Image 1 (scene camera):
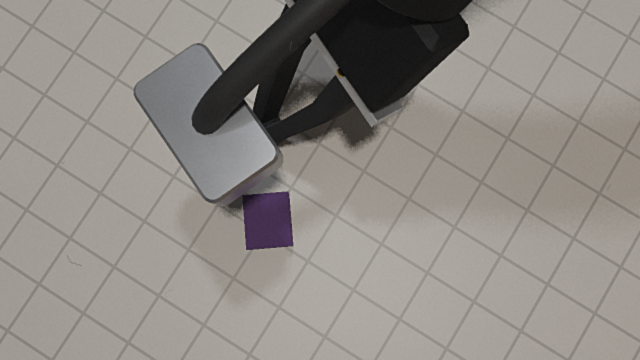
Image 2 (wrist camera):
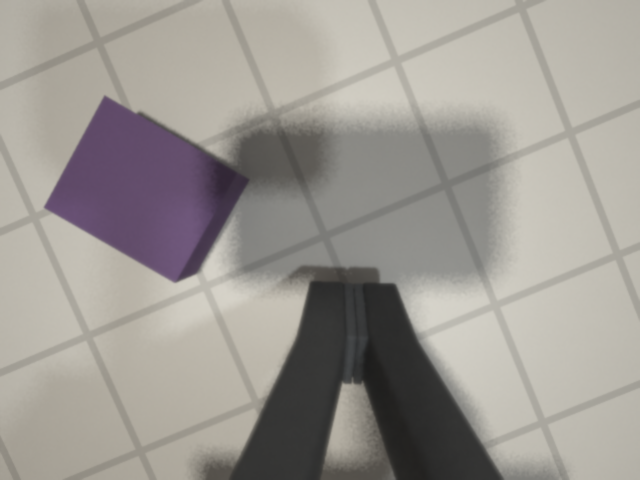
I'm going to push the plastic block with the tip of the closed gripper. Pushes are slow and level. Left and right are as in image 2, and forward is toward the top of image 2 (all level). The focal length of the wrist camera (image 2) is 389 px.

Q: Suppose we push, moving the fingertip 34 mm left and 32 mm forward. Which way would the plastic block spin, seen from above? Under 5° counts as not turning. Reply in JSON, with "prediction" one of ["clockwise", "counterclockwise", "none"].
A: {"prediction": "counterclockwise"}
